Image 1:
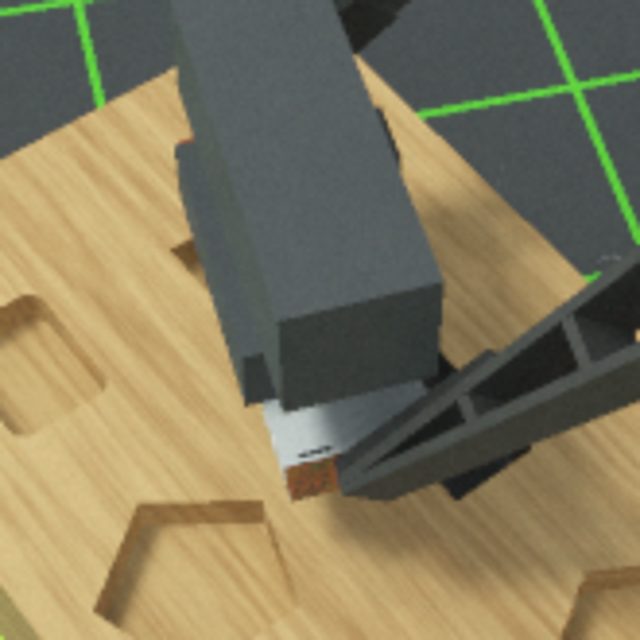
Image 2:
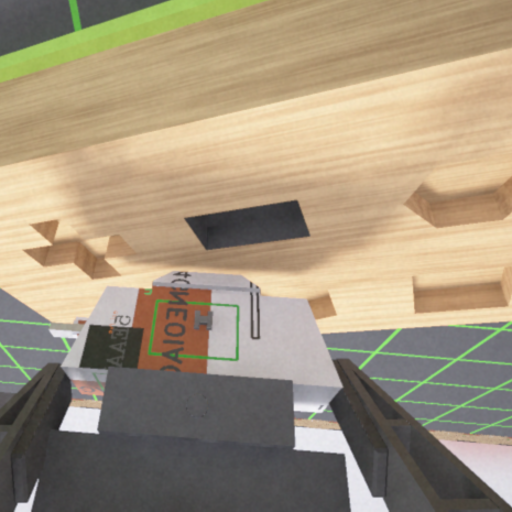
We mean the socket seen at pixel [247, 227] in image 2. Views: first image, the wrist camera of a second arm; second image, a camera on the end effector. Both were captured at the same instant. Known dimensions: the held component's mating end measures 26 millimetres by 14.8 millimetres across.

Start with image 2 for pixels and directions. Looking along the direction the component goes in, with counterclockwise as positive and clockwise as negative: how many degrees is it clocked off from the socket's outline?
-20.8°

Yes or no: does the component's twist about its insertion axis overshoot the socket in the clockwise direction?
Yes

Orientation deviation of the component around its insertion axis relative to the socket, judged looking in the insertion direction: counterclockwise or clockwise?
clockwise

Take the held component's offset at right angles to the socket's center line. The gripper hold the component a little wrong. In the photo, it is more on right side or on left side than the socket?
Left side

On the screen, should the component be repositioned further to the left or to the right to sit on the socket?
It should be repositioned further to the right.

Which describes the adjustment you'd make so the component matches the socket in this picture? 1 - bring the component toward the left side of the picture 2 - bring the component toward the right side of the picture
2

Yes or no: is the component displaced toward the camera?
No

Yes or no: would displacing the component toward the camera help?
Yes
